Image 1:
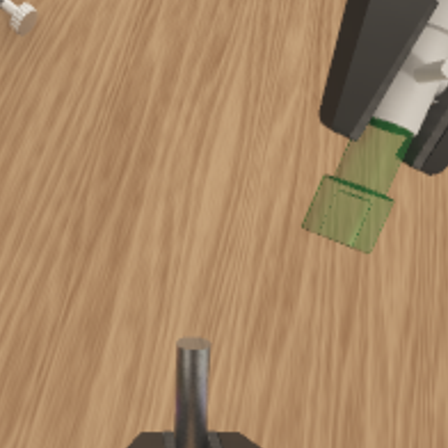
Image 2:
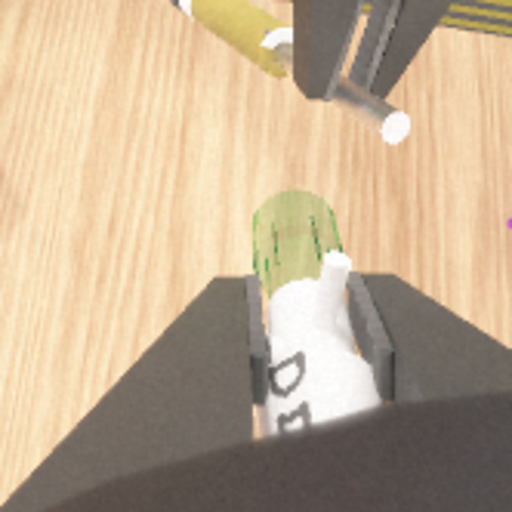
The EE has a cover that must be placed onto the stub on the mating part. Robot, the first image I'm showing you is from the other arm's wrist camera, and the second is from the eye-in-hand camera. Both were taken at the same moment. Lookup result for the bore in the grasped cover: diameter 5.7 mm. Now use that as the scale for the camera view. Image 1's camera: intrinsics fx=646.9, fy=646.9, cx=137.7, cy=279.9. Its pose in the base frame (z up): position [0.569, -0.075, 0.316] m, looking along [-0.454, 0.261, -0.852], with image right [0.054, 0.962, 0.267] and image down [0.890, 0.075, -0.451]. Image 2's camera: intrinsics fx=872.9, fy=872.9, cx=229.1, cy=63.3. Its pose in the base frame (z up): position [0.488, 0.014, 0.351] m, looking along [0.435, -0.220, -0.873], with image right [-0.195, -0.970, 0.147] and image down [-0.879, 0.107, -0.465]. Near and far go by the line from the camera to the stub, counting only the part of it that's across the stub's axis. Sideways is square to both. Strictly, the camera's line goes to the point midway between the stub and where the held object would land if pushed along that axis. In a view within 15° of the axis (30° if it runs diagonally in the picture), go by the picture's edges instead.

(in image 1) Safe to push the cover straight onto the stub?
Not yet. Swing the cover's rear end 19.1° left and 10.6° towards the camera, pivoting on its leading end. Move the cover 20.4 mm left and 14.5 mm towards the camera. Then push it straight on.
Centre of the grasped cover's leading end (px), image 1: [334, 241]
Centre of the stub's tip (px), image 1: [193, 343]
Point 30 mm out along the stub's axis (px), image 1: [200, 141]
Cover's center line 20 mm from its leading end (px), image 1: [388, 121]
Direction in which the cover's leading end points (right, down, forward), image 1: [-0.36, 0.92, 0.17]
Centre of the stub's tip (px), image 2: [396, 127]
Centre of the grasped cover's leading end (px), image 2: [293, 226]
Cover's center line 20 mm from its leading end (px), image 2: [307, 318]
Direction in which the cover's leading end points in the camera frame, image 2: [-0.01, -0.35, 0.94]
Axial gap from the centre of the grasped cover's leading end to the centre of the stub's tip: 13.6 mm
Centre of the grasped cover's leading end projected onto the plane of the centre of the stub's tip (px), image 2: [253, 184]
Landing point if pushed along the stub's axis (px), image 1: [326, 320]
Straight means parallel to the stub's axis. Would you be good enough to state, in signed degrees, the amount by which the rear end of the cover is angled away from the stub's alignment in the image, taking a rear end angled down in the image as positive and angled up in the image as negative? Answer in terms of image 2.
+15.9°
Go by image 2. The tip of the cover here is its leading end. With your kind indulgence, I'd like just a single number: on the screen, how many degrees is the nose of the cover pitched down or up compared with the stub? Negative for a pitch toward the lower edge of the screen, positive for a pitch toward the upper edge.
+15.9°
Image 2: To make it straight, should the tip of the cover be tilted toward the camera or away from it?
The tip should be tilted 15.0° toward the camera.
